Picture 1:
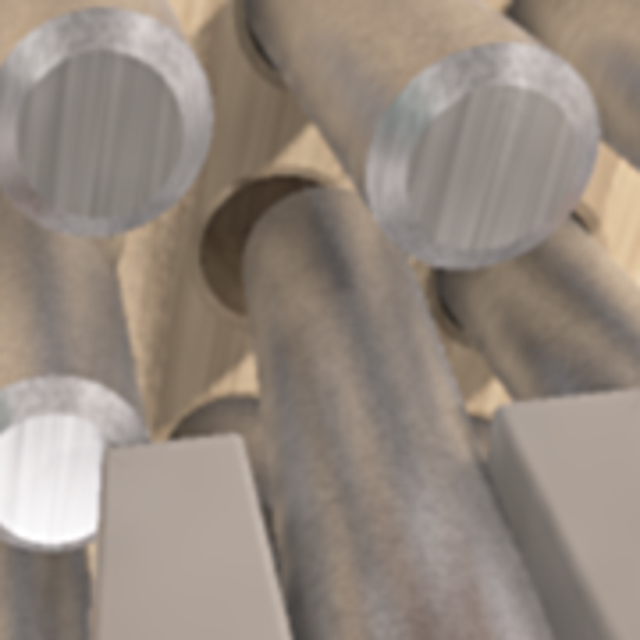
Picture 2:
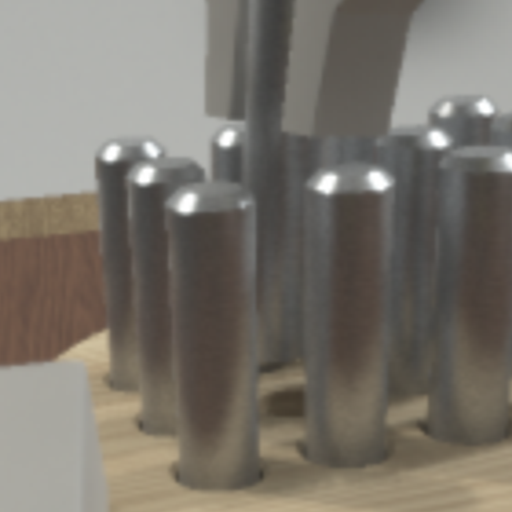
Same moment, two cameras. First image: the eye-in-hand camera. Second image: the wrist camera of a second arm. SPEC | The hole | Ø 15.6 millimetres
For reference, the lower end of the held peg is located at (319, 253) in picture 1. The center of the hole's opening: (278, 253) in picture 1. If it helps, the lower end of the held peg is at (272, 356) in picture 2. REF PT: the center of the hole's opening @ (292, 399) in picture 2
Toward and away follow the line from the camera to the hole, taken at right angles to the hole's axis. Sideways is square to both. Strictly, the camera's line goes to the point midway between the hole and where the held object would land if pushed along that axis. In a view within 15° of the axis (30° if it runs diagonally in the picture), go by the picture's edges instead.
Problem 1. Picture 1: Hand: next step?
Tilt the held peg's tail end 5° to the right, pivoting on its tip. Move the held peg 3.4 mm to the left and 2.0 mm further from the camera. Then push it straight in.
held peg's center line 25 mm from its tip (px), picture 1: (348, 372)
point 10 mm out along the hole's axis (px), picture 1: (295, 291)
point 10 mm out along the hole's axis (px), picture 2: (292, 352)
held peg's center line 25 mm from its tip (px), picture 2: (278, 235)
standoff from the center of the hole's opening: 9.4 mm
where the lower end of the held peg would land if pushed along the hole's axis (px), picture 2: (272, 399)
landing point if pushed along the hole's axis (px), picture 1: (301, 219)
